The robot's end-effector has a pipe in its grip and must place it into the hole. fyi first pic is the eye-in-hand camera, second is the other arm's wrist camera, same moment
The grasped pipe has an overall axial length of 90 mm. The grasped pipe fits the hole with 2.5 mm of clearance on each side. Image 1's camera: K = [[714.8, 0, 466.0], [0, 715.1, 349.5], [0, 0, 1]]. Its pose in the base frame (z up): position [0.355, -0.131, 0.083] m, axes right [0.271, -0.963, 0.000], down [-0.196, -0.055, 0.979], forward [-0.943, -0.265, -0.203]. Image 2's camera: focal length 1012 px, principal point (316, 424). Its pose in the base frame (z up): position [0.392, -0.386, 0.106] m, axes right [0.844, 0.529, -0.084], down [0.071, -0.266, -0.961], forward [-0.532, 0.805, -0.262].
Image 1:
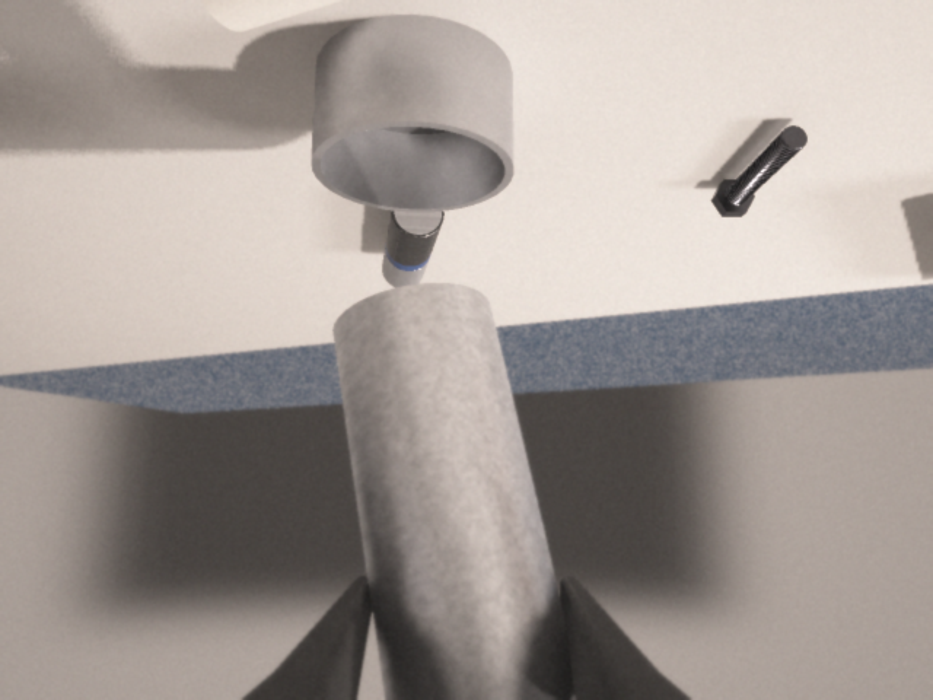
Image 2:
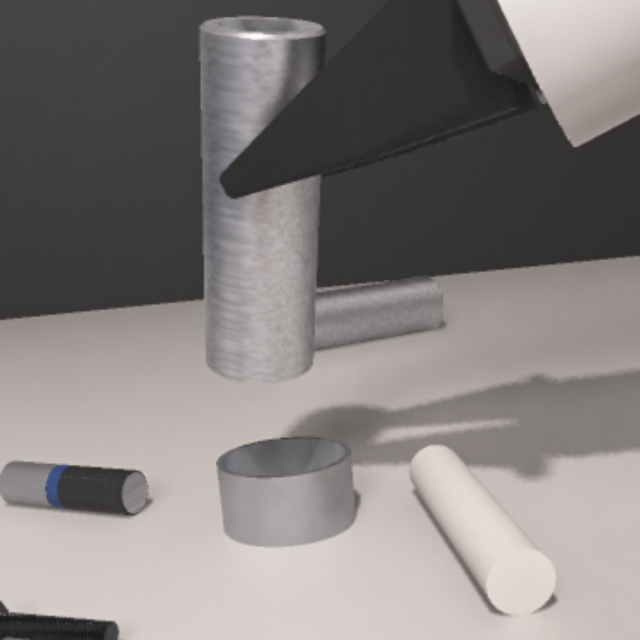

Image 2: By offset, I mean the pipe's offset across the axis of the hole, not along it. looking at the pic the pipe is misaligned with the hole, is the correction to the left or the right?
to the right
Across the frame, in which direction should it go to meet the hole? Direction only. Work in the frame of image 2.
right
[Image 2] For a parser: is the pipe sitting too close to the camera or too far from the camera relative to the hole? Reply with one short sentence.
It is too far from the camera.
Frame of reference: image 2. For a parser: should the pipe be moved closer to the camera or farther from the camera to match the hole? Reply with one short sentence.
It should be moved closer to the camera.
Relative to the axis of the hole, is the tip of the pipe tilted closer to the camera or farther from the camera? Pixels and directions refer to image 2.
farther
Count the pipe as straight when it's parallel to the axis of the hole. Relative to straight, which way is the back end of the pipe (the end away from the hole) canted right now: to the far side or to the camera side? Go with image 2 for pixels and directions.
Camera side
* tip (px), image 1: (412, 322)
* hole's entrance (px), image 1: (413, 173)
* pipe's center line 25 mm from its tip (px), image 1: (436, 446)
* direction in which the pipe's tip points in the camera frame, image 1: [-0.20, -0.91, 0.37]
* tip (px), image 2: (259, 359)
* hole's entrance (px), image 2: (283, 456)
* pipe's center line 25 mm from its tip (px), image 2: (260, 276)
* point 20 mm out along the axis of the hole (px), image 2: (277, 389)
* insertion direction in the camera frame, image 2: [0.08, 0.96, 0.26]
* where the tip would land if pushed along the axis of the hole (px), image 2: (269, 455)
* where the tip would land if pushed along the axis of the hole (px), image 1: (415, 182)
